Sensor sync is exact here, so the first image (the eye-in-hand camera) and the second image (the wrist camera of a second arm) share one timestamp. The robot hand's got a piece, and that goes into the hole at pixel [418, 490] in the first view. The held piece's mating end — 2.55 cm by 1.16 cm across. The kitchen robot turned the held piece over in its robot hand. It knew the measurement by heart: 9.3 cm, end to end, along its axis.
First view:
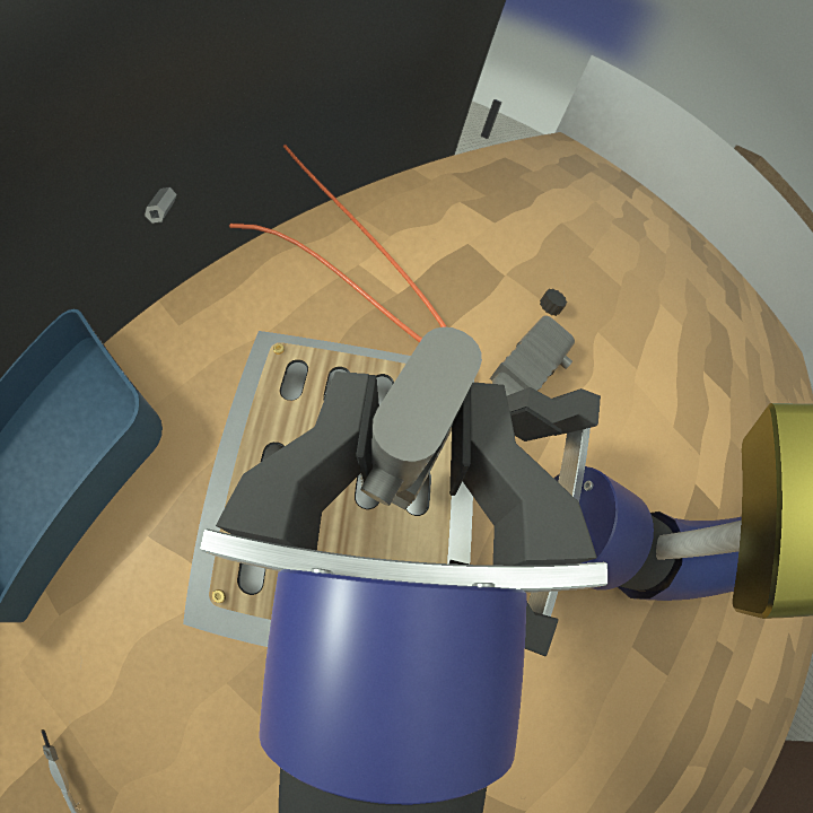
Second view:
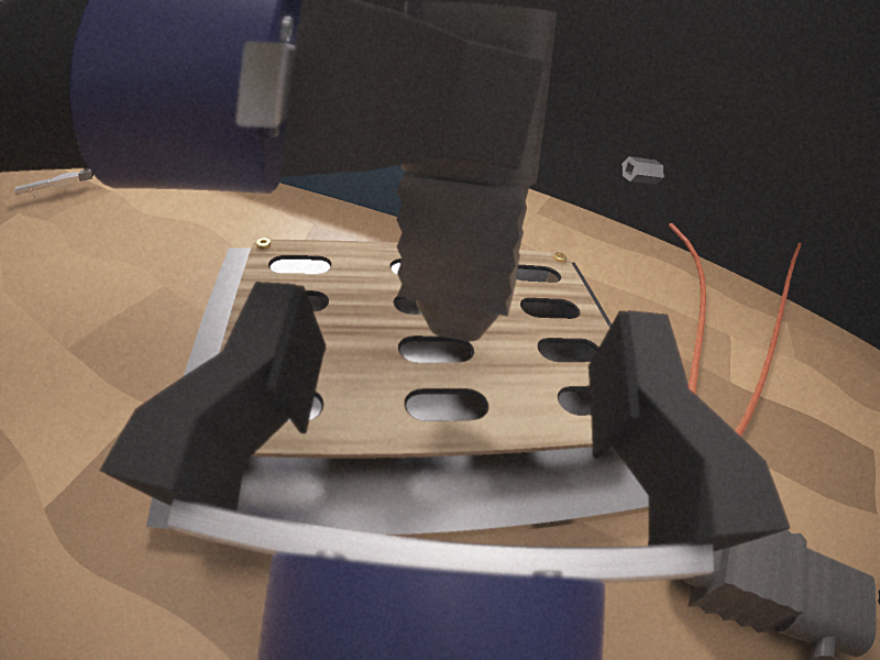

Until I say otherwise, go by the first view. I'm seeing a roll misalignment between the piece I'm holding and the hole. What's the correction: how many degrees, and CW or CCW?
22° CCW
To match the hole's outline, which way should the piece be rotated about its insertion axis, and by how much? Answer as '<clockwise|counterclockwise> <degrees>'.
counterclockwise 22
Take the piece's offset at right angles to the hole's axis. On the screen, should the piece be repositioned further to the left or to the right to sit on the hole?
It should be repositioned further to the right.
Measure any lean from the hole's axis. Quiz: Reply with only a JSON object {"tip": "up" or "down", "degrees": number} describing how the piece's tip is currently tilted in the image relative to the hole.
{"tip": "up", "degrees": 5}
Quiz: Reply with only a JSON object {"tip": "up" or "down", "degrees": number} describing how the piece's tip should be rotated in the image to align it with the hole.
{"tip": "down", "degrees": 5}
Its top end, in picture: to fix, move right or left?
right
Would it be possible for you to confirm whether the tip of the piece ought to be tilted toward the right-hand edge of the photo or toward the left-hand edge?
It ought to be tilted toward the left-hand edge.
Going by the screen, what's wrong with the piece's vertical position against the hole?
It's high
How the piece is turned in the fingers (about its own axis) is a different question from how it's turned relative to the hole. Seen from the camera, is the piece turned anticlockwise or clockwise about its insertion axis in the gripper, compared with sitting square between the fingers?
Clockwise
